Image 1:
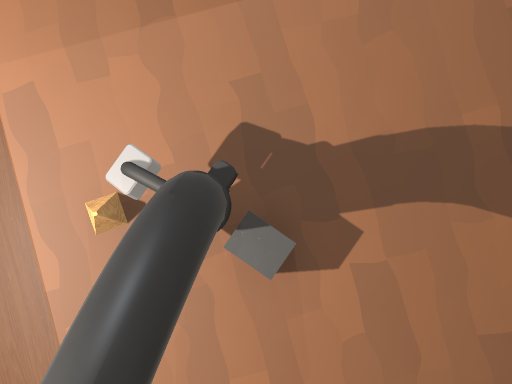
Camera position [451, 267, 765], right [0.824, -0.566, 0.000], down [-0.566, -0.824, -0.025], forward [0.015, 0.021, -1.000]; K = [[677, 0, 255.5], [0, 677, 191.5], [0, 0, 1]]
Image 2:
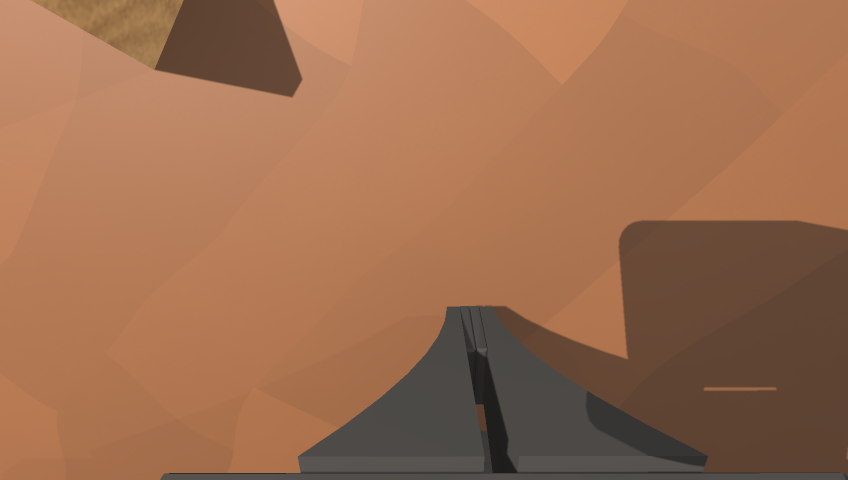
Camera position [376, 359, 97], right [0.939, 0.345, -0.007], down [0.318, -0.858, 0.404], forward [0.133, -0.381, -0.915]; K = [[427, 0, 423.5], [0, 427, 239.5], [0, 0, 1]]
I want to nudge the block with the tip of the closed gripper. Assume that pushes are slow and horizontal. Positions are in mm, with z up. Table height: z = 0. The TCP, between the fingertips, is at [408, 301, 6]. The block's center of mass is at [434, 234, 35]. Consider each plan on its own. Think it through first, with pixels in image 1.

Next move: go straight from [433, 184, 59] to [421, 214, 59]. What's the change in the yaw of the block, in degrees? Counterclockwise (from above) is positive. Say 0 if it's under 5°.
Center of mass: [259, 243]
Path: [286, 285] to [260, 267]
Looking along the push, its line passes 19 mm left of the center of mass.
Pushing on the left turns it clockwise.
Answer: -16

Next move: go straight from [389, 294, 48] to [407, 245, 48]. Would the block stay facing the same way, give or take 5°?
Center of mass: [259, 243]
Path: [192, 222] to [232, 250]
Looking along the push, its line passes 21 mm right of the center of mass.
Pushing on the right turns it counterclockwise.
Answer: No.
